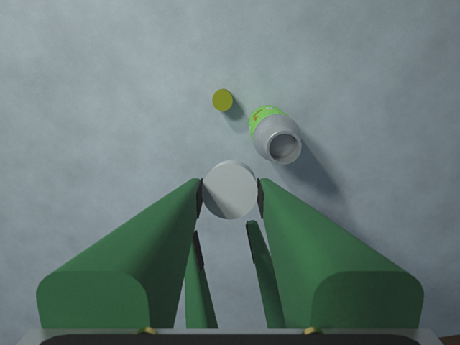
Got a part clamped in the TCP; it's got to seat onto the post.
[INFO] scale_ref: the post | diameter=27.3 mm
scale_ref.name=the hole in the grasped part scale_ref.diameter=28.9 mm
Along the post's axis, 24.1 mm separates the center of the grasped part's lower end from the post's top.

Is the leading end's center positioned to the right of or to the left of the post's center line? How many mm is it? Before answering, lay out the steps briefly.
Leading end at (231, 184), post at (284, 148)
Gap along the axis ≈ 24.1 mm
Pushed straight on, it lands at (231, 173)
Its miss has a component of 57.3 px to the left
Scale that way ≈ 1.32 px/mm
Offset = 57.3 / 1.32 = 43.4 mm
Answer: left, 43.4 mm

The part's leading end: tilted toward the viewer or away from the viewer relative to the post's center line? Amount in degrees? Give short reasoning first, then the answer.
If it were straight, the part would be seen about 21° from end-on
It's seen about 10° from end-on
Its tail end leans 21 - 10 = 11° toward the viewer, so its leading end points away from the viewer
Answer: away, 11 deg

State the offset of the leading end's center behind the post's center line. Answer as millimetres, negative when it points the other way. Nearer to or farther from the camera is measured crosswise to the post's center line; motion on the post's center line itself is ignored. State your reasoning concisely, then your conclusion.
Leading end at (231, 184), post at (284, 148)
Gap along the axis ≈ 24.1 mm
Pushed straight on, it lands at (231, 173)
Its miss has a component of 8.1 px away from the viewer
Scale that way ≈ 1.26 px/mm
Offset = 8.1 / 1.26 = 6.4 mm
Answer: +6.4

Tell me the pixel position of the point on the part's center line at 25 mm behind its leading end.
(229, 190)

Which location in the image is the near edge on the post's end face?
(279, 131)

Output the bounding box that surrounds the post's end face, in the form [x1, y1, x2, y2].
[266, 130, 301, 164]

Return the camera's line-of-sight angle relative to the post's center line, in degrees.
17 deg

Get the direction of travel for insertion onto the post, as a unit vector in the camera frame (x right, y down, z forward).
[0.00, -0.32, 0.95]

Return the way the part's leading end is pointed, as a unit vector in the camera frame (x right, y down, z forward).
[0.06, -0.12, 0.99]

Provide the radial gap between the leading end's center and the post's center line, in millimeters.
43.9 mm
